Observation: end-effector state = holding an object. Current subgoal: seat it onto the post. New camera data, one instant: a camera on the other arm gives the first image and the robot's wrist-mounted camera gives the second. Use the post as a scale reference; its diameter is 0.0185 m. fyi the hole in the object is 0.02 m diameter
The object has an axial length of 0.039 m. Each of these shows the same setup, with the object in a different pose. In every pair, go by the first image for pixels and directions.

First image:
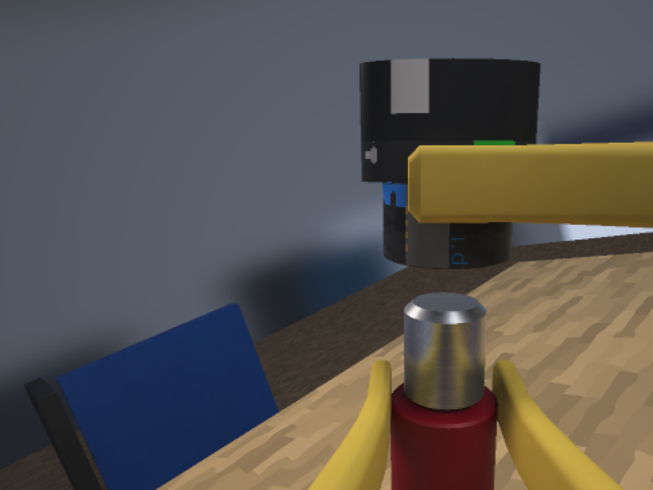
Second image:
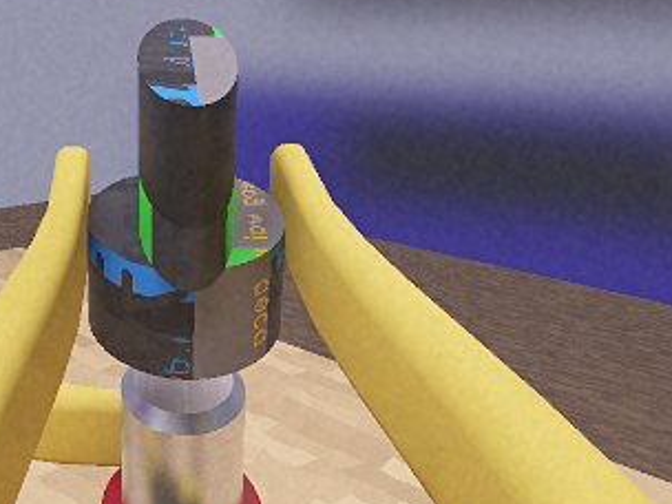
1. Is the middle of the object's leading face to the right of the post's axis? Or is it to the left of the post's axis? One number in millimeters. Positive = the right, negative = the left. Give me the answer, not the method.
0
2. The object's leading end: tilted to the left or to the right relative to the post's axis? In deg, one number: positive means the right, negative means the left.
0
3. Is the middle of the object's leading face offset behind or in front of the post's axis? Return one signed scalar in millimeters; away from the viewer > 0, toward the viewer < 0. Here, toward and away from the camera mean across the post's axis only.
0
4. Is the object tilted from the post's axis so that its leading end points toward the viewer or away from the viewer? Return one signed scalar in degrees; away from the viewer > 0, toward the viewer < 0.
0

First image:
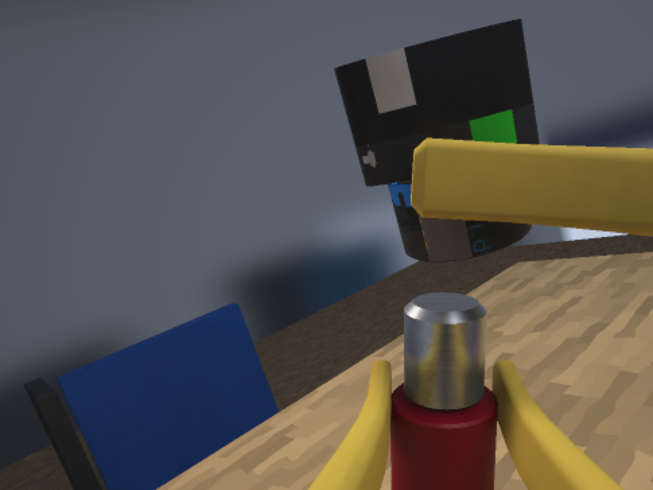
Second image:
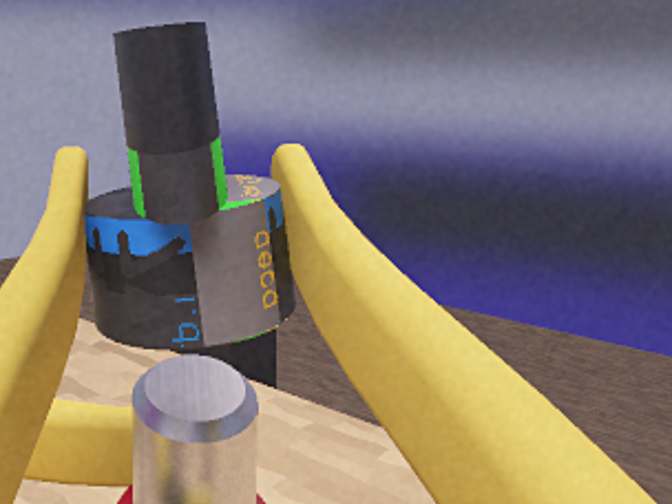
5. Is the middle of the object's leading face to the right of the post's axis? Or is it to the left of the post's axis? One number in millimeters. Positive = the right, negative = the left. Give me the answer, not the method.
+4
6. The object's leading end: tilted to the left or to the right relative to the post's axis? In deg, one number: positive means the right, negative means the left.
+13
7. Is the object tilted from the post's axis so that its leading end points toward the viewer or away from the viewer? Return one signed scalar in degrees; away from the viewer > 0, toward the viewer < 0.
+9

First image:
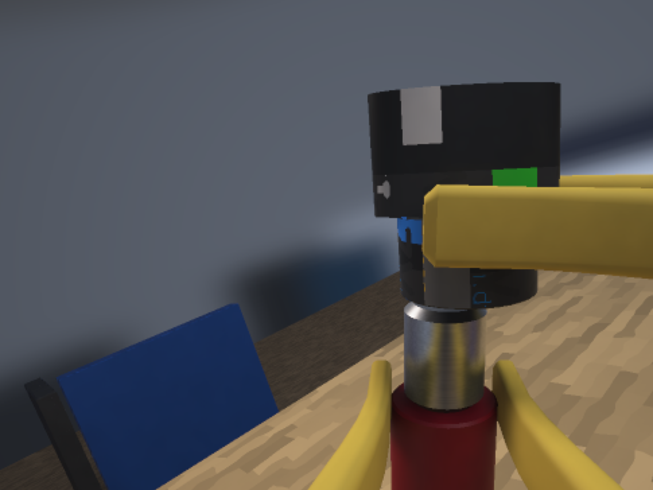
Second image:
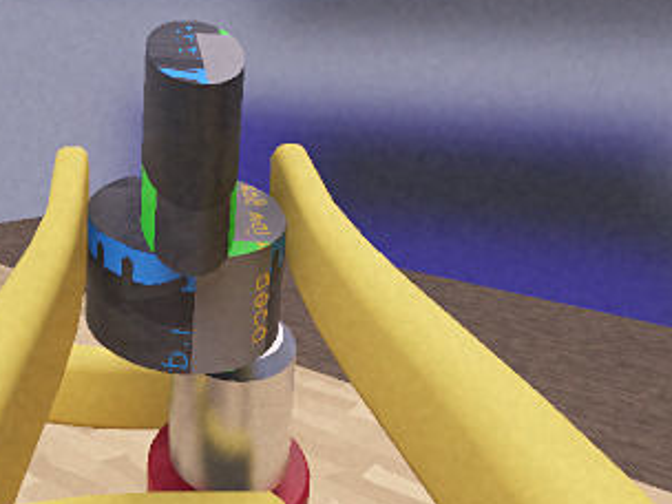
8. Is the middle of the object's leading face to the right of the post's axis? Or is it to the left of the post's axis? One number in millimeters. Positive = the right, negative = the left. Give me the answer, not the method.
+5
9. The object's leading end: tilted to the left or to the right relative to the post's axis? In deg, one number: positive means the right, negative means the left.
+3
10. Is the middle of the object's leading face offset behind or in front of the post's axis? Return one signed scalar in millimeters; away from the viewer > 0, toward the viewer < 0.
-8
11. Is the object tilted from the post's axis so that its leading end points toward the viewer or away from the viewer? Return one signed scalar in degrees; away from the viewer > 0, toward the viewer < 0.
-1
